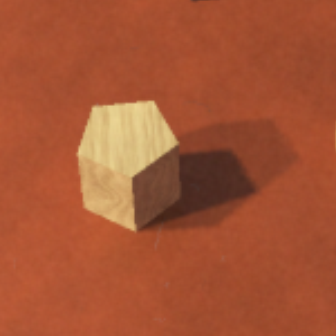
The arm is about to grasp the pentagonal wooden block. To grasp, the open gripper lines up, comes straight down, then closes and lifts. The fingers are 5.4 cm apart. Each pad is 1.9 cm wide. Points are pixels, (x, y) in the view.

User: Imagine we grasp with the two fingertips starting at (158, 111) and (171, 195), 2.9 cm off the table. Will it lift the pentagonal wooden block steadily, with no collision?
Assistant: Yes.
